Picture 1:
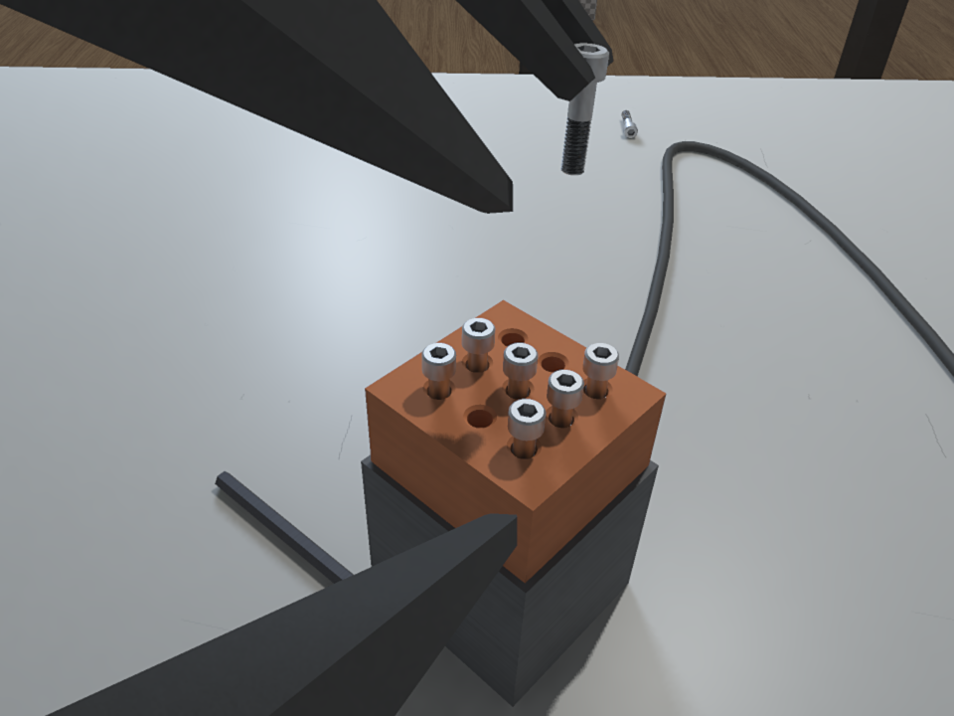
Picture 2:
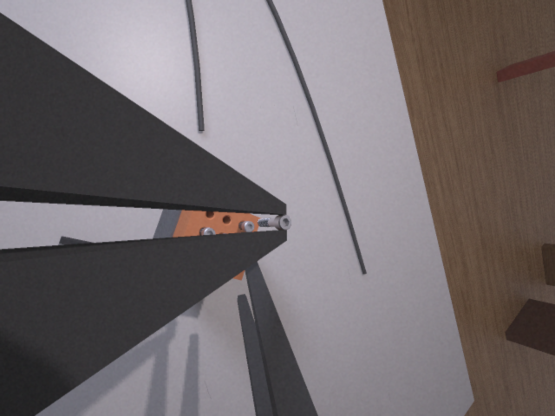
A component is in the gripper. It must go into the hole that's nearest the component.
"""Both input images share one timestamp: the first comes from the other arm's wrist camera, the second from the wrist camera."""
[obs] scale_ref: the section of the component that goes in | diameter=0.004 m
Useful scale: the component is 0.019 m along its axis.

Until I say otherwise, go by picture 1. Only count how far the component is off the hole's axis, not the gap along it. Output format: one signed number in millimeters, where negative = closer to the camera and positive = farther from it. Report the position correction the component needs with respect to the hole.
-1.3
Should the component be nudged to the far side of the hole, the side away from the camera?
No
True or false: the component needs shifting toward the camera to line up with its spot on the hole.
True
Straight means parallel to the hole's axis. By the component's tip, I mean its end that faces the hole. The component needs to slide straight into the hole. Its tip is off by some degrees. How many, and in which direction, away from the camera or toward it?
4 degrees, toward the camera.
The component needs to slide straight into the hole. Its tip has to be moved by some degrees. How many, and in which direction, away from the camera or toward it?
4 degrees, away from the camera.
